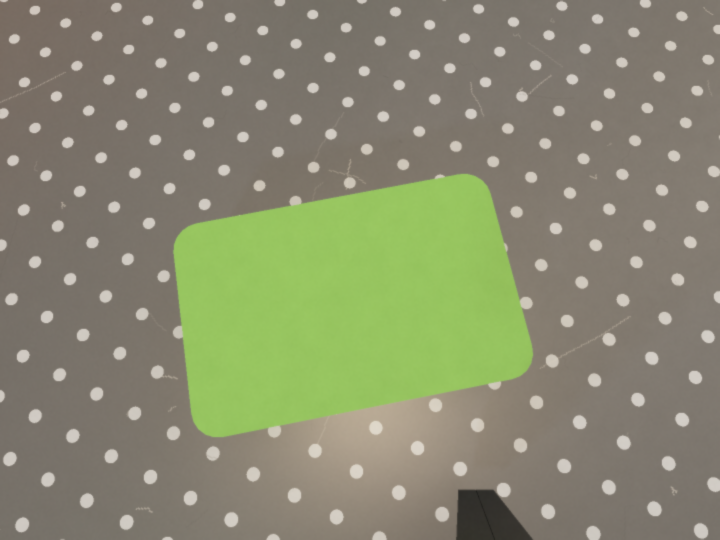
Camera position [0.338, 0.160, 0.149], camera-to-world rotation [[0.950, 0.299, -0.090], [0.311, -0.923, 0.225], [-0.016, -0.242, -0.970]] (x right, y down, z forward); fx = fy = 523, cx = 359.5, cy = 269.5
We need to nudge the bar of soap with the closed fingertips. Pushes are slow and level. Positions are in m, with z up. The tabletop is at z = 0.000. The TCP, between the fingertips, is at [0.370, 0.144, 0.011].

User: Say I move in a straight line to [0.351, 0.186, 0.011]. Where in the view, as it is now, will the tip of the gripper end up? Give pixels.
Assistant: [443, 318]

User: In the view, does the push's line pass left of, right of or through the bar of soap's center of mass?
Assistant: Right of it

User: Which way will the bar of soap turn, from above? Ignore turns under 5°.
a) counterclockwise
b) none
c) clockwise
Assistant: a
